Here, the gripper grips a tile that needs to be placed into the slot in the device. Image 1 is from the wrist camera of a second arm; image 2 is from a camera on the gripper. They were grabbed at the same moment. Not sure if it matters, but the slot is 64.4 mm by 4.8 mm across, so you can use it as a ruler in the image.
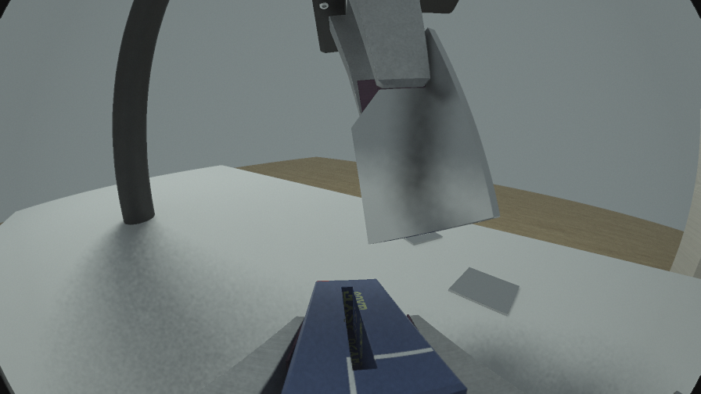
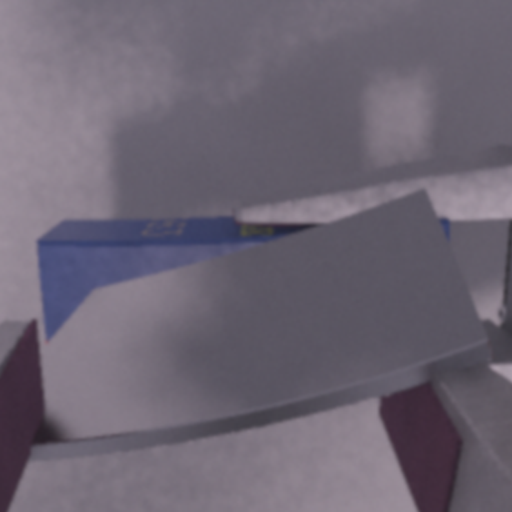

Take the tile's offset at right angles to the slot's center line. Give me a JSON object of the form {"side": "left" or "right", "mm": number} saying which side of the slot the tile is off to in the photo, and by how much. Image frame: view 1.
{"side": "right", "mm": 19.1}
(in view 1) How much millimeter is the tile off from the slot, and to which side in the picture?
19.1 mm to the right
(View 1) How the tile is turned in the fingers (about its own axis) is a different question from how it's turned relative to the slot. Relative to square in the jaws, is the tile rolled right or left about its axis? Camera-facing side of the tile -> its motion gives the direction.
right
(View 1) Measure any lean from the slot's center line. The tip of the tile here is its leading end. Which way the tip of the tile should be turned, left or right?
It should be turned to the left.
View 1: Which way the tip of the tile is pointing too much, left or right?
It points too much to the right.
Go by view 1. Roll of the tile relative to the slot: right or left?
right
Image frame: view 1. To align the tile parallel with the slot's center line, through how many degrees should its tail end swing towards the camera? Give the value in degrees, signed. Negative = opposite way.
5
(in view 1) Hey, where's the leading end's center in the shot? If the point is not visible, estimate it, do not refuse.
(414, 236)
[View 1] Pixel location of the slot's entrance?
(352, 312)
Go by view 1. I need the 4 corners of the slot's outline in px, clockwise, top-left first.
(341, 286), (352, 286), (377, 368), (352, 370)
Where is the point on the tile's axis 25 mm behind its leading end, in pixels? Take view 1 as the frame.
(399, 158)
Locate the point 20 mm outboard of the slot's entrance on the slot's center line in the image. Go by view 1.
(351, 249)
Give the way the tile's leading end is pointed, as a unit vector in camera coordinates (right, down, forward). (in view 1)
[0.13, 0.97, -0.21]
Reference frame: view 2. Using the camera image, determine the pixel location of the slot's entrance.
(252, 309)
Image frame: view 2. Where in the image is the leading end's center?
(254, 252)
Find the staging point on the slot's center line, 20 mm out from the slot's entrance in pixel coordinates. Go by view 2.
(251, 345)
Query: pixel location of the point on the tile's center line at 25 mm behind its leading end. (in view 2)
(233, 315)
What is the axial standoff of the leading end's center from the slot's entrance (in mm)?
23.4
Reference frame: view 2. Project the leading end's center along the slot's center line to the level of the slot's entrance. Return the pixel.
(255, 223)
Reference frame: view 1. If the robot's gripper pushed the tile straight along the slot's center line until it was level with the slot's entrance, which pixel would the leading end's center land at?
(413, 309)
